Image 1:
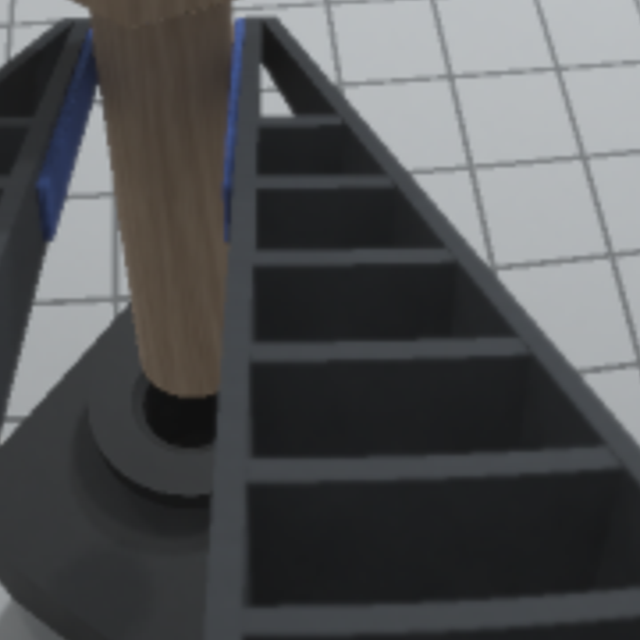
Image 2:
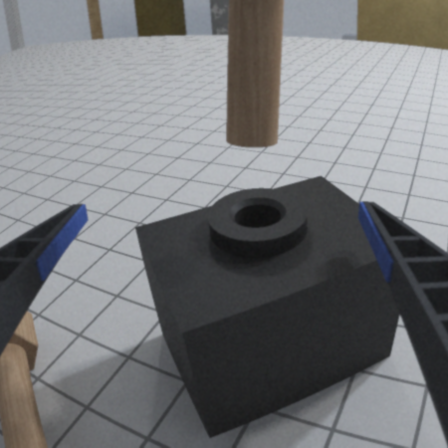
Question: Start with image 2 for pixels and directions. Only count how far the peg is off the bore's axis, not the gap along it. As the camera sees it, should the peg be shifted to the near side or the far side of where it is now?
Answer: the far side

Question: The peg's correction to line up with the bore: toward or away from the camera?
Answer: Away

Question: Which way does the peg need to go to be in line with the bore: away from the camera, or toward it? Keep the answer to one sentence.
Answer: It needs to go away from the camera.

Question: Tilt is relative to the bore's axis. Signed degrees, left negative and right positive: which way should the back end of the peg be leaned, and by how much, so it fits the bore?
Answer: -4.8°

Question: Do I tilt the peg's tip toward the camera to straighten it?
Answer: No.
